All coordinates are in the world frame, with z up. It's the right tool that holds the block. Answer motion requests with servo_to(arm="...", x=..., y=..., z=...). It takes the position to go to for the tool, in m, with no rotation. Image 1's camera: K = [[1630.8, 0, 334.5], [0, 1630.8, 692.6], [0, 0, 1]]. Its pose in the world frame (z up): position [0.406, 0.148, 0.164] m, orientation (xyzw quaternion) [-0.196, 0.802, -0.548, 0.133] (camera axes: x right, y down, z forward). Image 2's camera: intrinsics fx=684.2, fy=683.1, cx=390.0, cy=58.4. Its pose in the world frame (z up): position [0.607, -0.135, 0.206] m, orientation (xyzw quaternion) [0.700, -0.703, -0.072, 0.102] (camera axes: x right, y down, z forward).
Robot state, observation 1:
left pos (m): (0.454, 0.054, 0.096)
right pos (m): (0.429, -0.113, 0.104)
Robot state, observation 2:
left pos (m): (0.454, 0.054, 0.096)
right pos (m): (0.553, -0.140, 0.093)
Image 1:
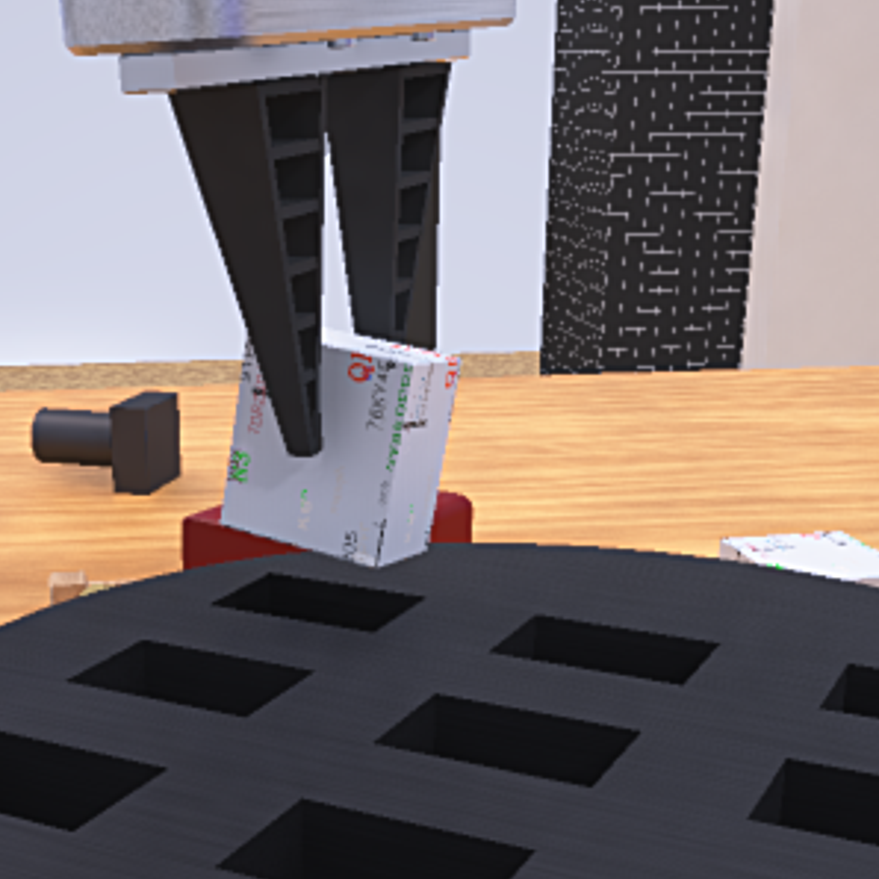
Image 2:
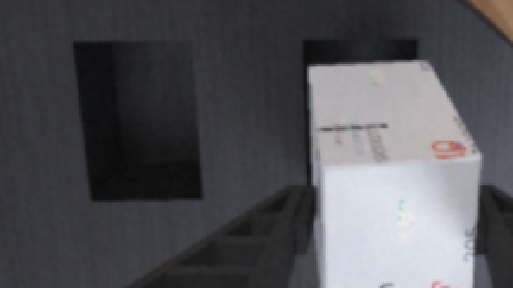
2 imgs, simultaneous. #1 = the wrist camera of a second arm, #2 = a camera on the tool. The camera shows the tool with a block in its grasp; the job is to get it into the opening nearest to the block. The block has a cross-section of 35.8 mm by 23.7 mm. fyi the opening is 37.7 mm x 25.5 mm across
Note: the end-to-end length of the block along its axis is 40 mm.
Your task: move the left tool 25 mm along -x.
servo_to(arm="left", x=0.429, y=0.054, z=0.096)
